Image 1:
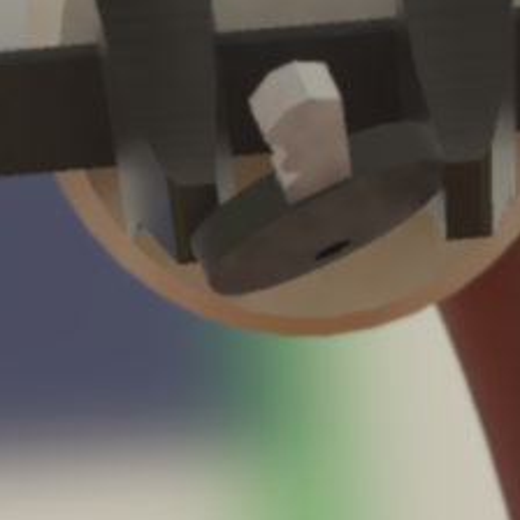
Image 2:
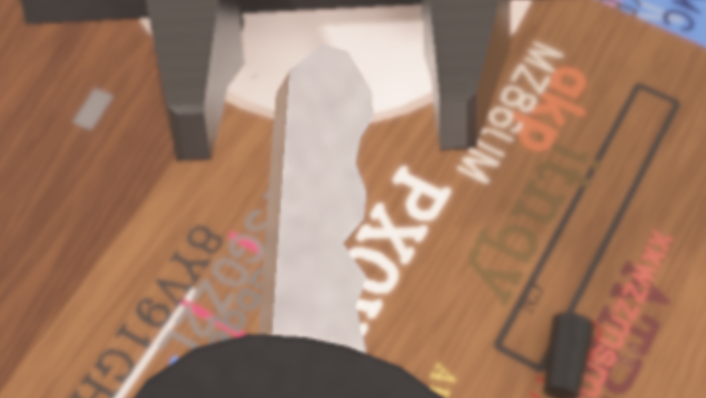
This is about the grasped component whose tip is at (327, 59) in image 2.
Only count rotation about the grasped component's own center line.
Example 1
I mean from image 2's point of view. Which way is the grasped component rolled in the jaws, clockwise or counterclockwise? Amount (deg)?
Clockwise, 20.0°
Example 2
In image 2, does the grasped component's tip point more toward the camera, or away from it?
Away
